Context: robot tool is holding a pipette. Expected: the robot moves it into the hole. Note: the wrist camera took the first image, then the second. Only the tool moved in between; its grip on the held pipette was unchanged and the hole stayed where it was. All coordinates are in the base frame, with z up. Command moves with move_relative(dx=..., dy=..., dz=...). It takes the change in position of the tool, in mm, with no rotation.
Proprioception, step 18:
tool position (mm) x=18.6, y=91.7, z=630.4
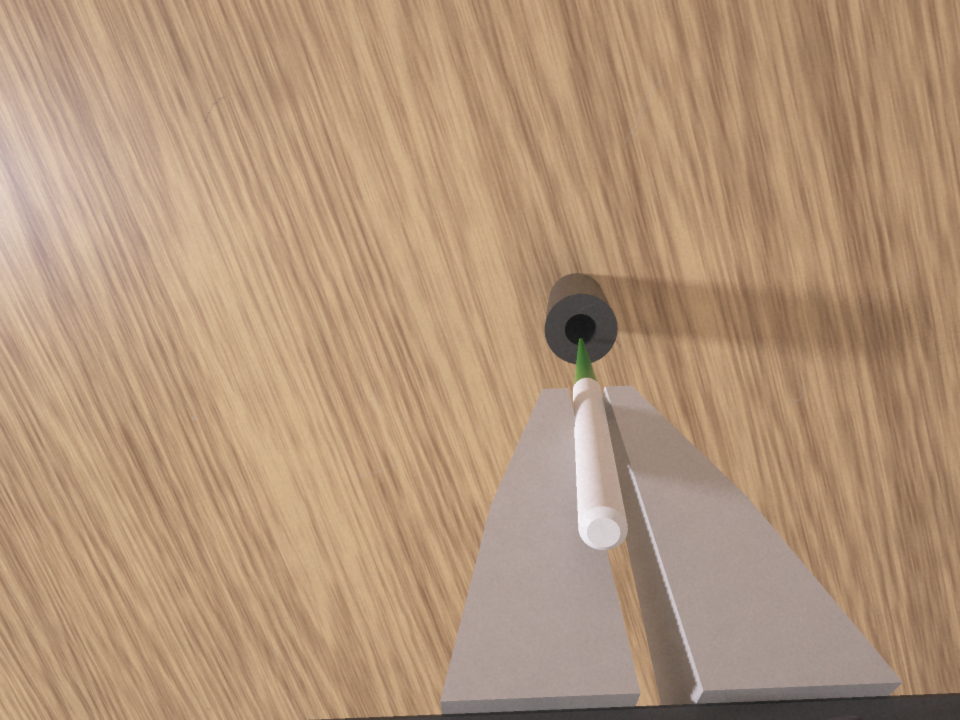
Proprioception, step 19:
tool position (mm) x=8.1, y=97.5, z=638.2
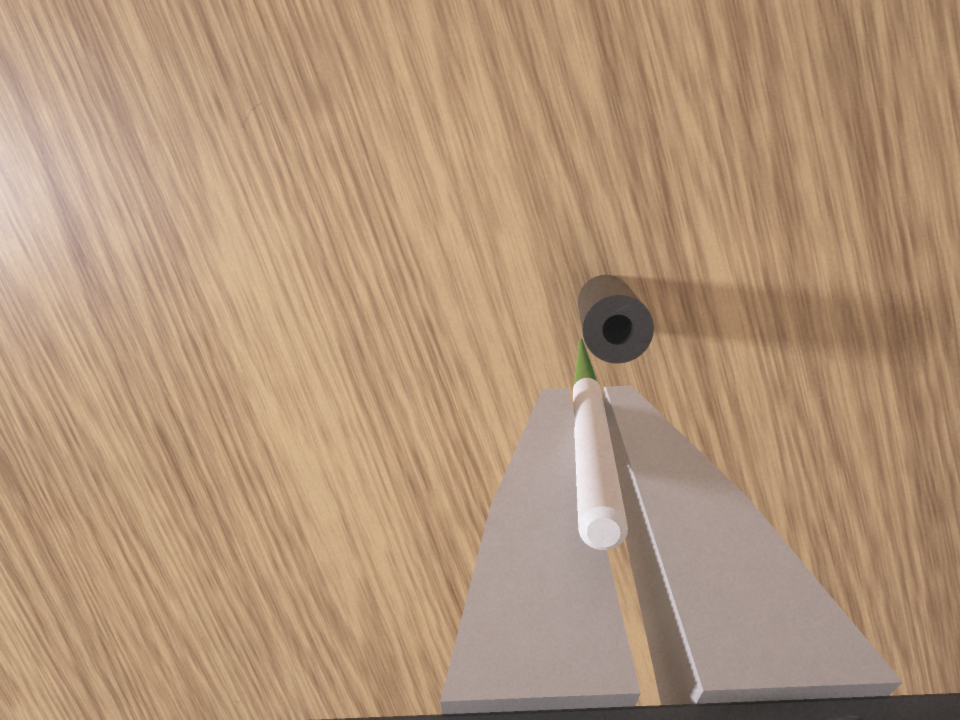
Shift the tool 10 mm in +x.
move_relative(dx=10.0, dy=0.0, dz=0.0)
